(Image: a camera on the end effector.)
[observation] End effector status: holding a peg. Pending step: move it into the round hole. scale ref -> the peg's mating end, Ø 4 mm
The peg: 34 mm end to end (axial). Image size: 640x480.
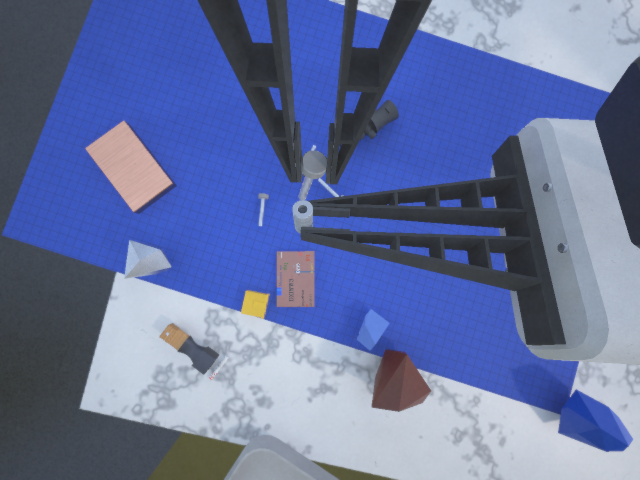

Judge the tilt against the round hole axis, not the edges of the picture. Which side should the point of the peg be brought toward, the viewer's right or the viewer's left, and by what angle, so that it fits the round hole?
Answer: The viewer's right, 10°
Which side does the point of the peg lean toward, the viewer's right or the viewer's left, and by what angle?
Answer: The viewer's left, 10°
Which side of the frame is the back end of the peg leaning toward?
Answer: Right
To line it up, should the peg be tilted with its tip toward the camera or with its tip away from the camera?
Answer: Tilt it 6° with its tip toward the camera.
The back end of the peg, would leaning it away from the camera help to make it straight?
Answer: Yes
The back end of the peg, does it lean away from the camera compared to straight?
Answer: No
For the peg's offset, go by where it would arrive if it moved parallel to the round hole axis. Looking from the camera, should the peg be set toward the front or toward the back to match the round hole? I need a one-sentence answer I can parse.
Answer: It should be set toward the front.
